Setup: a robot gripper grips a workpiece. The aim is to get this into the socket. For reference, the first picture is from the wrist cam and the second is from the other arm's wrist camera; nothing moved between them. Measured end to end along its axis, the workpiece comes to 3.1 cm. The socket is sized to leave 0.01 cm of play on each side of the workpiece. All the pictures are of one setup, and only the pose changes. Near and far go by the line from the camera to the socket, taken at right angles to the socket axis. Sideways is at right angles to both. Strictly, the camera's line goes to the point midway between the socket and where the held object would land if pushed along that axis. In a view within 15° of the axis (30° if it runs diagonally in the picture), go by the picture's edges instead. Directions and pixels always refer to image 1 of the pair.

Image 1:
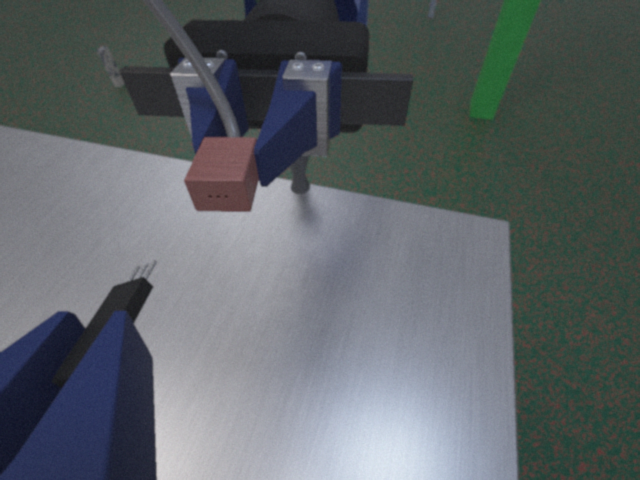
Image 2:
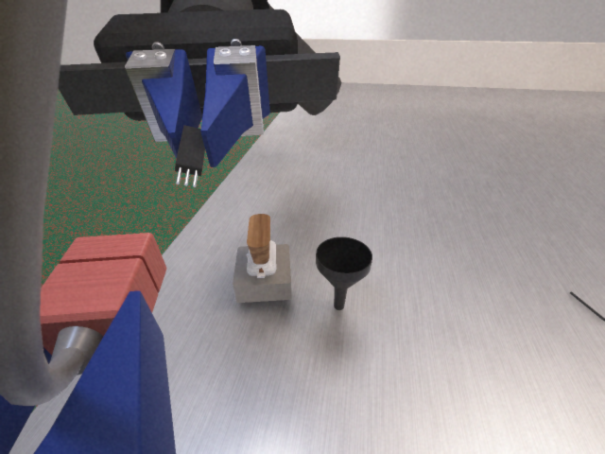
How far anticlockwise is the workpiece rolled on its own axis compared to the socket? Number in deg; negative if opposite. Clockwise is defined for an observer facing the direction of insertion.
20
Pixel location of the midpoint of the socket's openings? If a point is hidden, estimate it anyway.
[218, 196]
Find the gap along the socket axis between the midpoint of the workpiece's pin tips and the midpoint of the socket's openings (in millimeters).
28.4

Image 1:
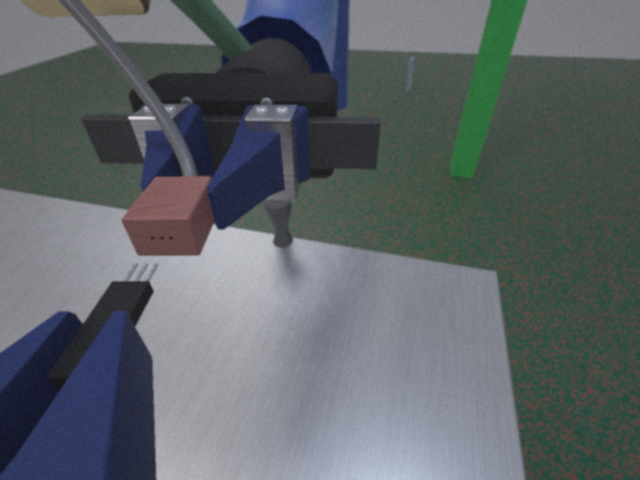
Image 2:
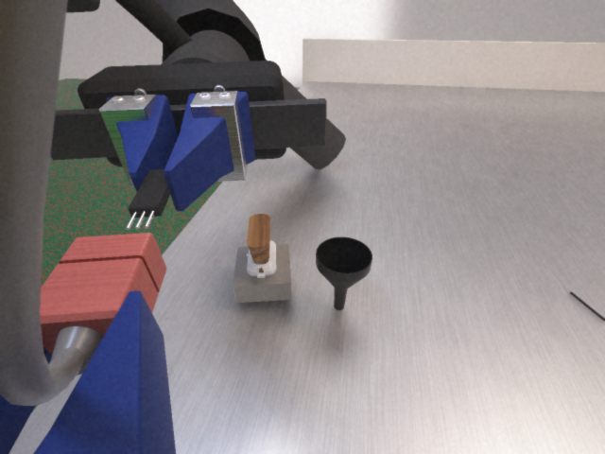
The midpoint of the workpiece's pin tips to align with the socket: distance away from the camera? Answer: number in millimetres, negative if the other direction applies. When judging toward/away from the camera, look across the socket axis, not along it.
0.0
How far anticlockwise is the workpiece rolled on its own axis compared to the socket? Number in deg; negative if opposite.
0
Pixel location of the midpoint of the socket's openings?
[162, 238]
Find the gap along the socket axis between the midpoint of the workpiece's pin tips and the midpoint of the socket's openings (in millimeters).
10.4

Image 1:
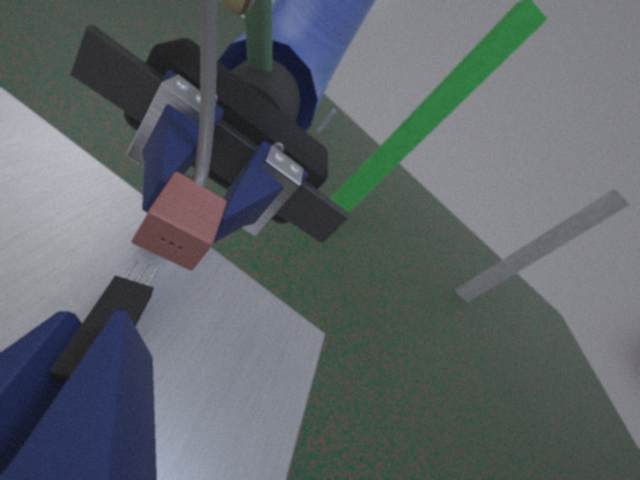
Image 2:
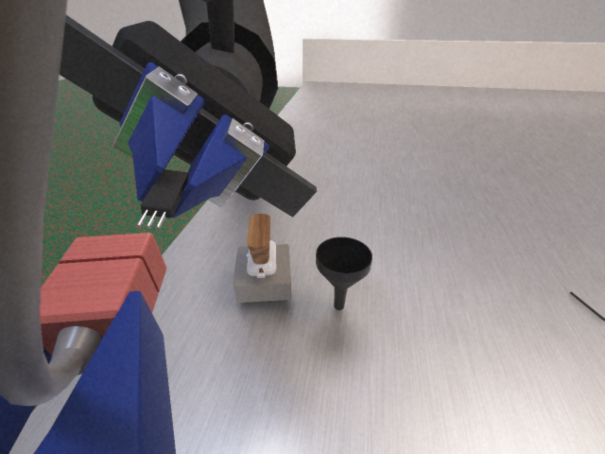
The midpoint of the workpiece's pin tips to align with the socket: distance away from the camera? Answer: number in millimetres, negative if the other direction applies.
0.3
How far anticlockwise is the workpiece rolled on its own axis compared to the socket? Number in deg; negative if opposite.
12
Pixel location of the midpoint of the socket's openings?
[171, 244]
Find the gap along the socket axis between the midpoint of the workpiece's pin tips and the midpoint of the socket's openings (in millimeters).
10.6

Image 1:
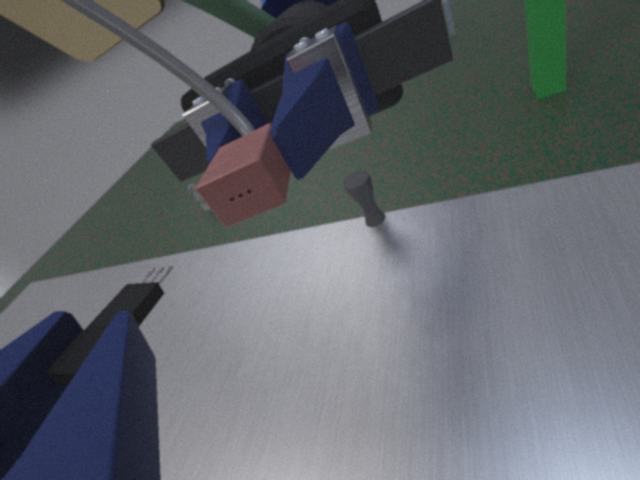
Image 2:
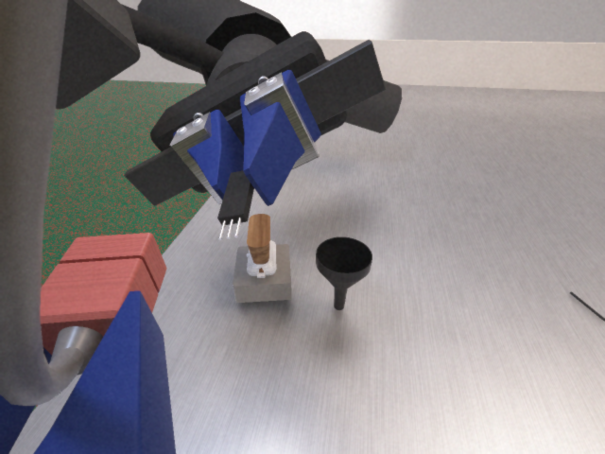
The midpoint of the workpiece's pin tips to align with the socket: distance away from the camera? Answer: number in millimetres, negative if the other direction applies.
-23.4
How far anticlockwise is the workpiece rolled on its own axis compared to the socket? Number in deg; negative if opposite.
-13
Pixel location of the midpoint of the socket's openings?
[240, 196]
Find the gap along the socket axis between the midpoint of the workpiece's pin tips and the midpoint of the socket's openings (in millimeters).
9.6

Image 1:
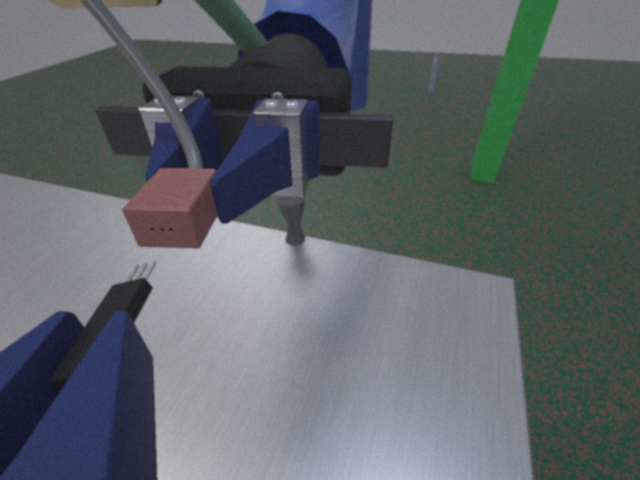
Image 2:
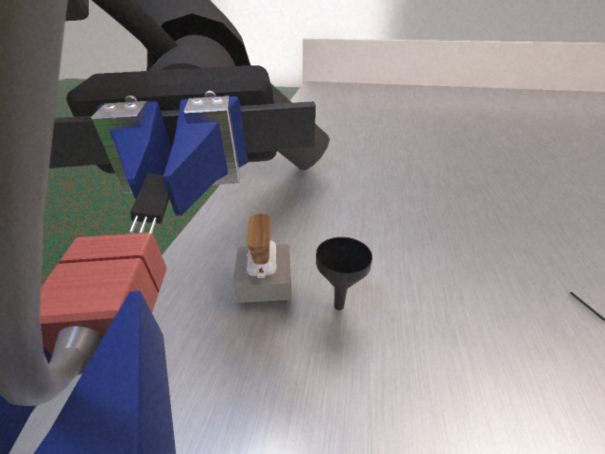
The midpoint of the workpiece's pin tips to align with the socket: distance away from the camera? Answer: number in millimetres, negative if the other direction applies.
-1.8
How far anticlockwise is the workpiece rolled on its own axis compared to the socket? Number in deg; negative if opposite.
16
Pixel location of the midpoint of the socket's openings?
[162, 230]
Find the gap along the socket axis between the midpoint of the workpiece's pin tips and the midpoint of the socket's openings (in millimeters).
11.0

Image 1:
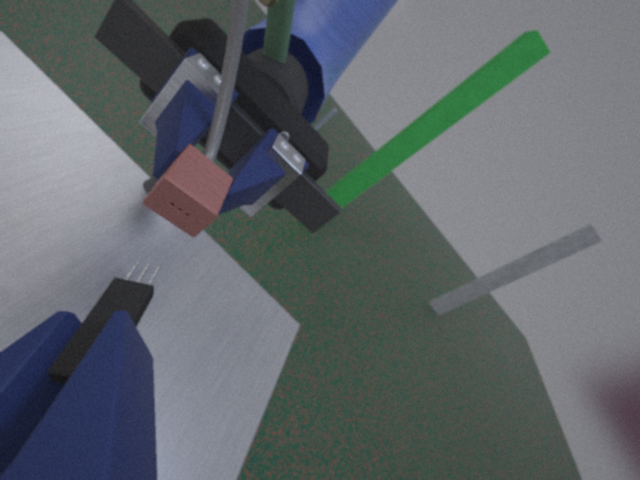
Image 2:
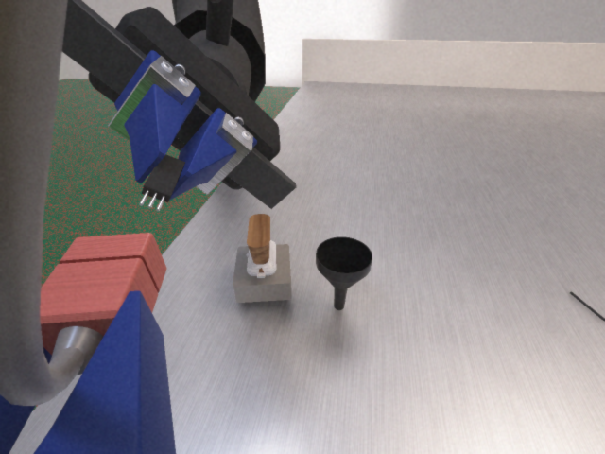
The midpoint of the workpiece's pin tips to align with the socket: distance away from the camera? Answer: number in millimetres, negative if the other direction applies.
-1.7
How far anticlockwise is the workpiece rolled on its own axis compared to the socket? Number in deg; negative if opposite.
29
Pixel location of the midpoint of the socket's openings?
[179, 209]
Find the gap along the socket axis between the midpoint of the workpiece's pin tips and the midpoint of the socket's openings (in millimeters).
22.7
